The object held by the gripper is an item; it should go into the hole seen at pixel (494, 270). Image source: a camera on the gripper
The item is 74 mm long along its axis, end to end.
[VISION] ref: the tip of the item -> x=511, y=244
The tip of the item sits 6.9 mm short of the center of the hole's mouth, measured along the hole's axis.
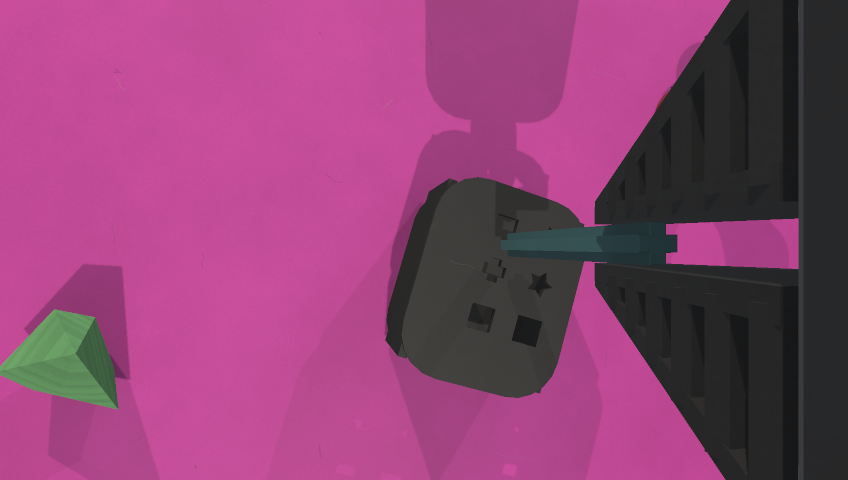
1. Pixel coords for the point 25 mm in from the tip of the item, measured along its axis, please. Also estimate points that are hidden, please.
x=542, y=244
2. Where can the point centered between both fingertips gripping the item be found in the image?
x=619, y=243
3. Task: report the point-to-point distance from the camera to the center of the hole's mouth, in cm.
16.1 cm
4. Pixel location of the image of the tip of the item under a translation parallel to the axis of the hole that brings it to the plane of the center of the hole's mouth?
x=503, y=245
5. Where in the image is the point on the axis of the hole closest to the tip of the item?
x=501, y=270
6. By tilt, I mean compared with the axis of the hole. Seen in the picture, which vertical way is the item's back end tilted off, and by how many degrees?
Down, 1.6°
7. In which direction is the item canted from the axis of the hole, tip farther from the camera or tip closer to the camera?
Farther
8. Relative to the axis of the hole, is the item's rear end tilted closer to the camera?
Yes
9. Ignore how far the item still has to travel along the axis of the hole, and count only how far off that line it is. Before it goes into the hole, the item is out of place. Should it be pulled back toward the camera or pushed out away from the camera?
Pulled back
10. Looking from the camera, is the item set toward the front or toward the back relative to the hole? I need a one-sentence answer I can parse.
It is set toward the back.
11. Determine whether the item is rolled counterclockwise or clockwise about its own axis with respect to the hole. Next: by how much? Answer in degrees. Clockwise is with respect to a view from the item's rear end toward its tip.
16.9° counterclockwise
